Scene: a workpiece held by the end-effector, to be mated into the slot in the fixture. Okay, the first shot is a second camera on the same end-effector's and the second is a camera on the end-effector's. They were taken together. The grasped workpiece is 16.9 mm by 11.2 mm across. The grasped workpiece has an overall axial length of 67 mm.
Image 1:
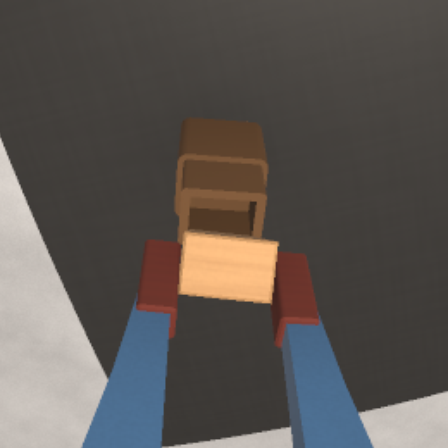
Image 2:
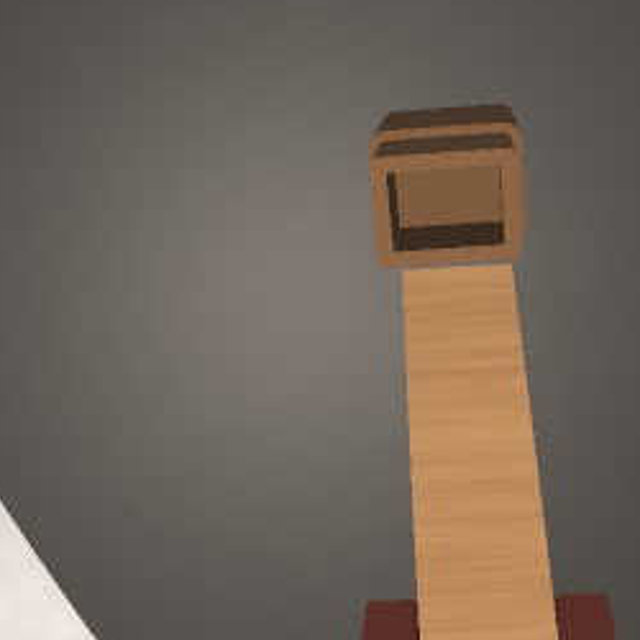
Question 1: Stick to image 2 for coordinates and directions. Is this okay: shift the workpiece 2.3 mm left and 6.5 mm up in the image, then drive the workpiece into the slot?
No. Swing the workpiece's tail end 4° left and 32° up in the image, pivoting on its tip. Then make that move, and push it straight in.
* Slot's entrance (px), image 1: (221, 219)
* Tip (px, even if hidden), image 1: (218, 252)
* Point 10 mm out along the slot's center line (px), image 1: (222, 236)
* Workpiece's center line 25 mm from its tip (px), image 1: (221, 256)
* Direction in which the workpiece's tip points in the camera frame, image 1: [-0.03, 0.12, 0.99]
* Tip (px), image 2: (457, 287)
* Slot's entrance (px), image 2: (446, 208)
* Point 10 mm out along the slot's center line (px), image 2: (444, 221)
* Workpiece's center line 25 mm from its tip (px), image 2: (468, 418)
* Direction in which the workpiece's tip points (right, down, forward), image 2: [-0.08, -0.85, 0.52]
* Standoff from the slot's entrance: 28.2 mm
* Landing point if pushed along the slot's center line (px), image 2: (458, 242)
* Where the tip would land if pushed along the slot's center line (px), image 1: (217, 201)

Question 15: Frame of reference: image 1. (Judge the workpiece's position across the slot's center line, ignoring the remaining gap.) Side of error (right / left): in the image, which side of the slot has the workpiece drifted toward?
Left

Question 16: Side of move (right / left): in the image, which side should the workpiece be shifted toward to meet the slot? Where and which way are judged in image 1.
Right
